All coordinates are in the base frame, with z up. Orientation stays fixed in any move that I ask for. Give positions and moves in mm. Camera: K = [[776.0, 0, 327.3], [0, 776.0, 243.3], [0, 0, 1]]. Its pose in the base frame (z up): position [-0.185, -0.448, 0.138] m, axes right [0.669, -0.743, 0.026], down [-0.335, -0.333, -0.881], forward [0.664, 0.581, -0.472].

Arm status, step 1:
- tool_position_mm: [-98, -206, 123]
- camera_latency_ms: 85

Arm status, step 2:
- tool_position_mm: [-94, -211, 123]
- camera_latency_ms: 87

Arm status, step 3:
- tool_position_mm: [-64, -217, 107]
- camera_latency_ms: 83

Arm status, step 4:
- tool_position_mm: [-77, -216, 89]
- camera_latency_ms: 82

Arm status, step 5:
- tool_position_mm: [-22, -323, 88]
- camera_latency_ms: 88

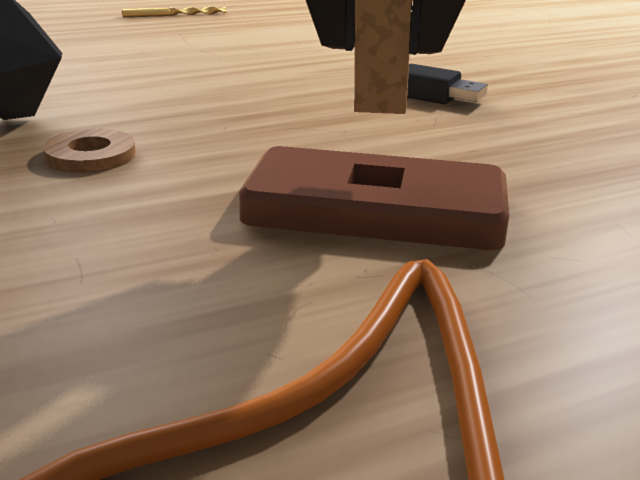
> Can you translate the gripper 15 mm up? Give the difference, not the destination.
[0, 0, 15]

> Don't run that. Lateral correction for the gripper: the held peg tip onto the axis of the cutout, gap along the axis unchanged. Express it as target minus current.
[-6, -4, 0]

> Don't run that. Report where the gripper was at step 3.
[-64, -217, 107]
